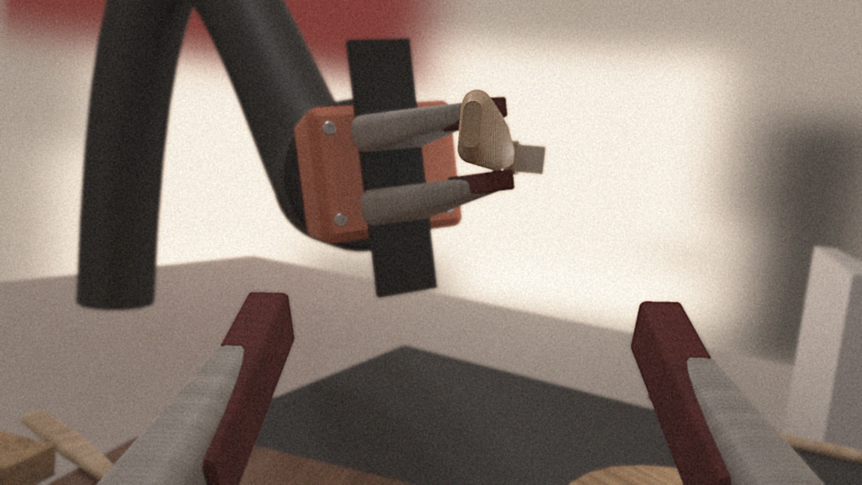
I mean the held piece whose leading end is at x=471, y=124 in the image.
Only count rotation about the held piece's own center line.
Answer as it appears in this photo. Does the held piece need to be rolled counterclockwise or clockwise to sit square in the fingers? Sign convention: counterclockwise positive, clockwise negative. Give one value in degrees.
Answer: 12
